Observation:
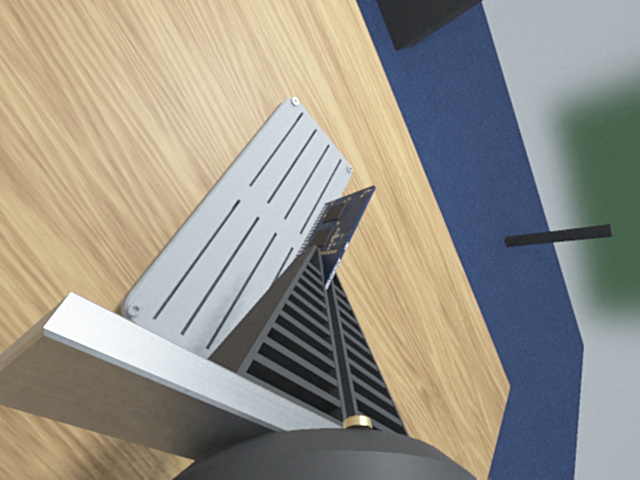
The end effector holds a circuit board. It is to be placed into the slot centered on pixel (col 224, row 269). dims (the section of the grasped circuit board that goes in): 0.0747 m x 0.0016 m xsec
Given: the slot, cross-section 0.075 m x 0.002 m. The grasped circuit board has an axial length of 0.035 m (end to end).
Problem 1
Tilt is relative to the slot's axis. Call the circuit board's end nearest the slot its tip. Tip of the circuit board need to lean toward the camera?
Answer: Yes
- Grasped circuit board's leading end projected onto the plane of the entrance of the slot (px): [242, 272]
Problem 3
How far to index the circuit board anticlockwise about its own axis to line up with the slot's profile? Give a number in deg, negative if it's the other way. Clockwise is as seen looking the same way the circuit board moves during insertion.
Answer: -1
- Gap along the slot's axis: 45 mm
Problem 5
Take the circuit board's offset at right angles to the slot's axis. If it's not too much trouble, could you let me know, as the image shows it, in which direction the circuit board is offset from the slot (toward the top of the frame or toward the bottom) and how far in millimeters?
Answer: Toward the bottom of the frame, 3 mm
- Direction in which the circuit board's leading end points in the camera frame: [-0.56, 0.12, 0.82]
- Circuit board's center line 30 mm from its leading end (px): [330, 263]
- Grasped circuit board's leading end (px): [291, 266]
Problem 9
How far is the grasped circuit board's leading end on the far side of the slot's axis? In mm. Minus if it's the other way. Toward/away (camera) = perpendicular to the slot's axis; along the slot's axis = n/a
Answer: 11
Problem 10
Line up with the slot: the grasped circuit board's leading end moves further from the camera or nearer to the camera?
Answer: Nearer
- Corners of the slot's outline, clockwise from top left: [256, 217], [258, 219], [184, 333], [181, 331]
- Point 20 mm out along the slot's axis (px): [242, 267]
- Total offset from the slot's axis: 11 mm
